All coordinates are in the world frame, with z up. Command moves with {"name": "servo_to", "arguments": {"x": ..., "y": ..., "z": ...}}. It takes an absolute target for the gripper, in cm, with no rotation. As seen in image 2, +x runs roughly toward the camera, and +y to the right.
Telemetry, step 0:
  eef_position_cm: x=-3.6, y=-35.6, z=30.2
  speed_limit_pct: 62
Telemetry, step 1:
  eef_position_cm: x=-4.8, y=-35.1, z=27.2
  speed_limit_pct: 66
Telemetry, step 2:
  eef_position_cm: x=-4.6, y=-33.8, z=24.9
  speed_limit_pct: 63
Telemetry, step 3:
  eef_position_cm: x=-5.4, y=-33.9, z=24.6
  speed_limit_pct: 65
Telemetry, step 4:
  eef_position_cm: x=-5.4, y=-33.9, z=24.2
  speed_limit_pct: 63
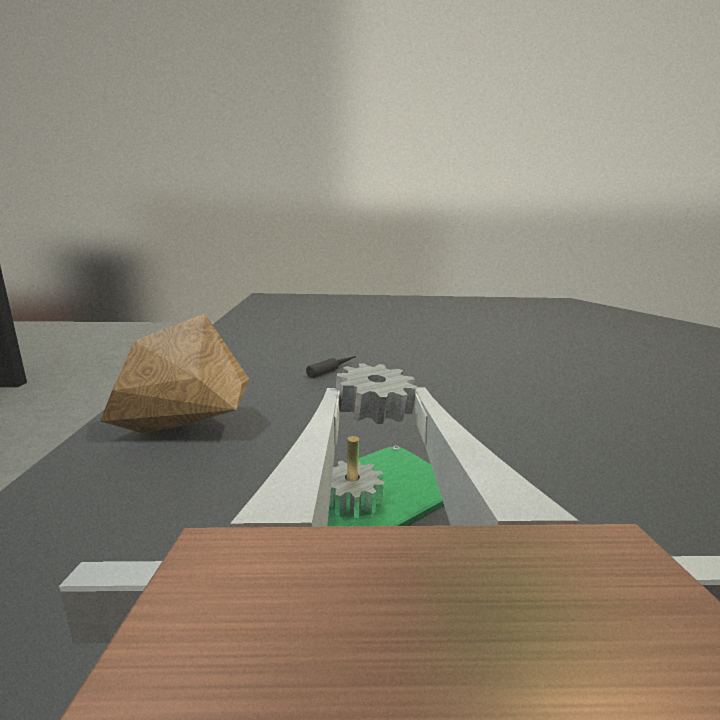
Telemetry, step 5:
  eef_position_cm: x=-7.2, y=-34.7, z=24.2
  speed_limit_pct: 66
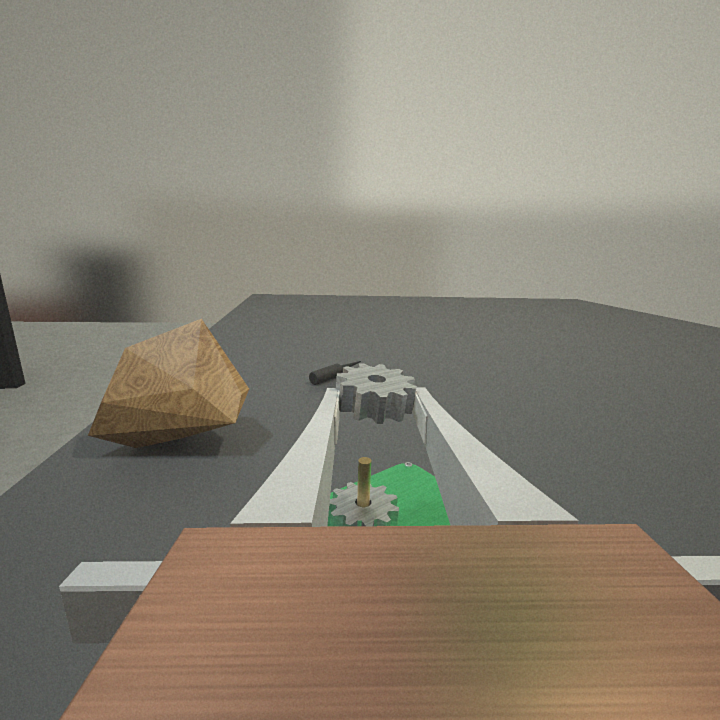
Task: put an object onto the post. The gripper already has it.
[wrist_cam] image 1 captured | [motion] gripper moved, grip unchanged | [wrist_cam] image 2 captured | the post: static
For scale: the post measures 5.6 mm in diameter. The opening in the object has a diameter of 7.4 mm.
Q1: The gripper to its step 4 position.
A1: {"name": "servo_to", "arguments": {"x": -5.4, "y": -33.9, "z": 24.2}}
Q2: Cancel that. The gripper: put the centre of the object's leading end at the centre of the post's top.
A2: {"name": "servo_to", "arguments": {"x": -7.2, "y": -35.0, "z": 21.5}}
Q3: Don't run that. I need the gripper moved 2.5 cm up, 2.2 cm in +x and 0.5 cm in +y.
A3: {"name": "servo_to", "arguments": {"x": -5.0, "y": -34.2, "z": 26.7}}
